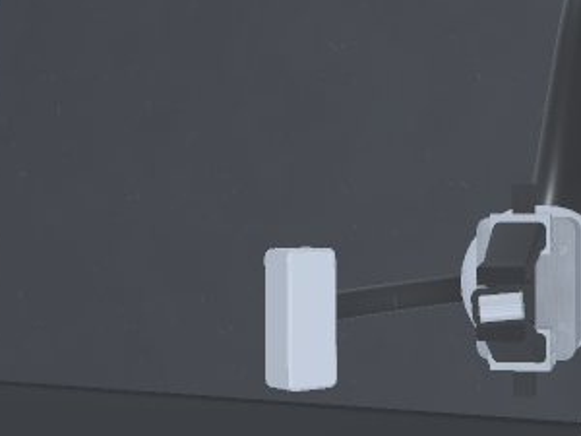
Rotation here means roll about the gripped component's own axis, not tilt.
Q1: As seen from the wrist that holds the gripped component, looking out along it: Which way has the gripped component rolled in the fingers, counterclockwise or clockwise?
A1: clockwise
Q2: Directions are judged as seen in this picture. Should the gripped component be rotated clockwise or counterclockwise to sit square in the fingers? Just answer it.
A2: clockwise
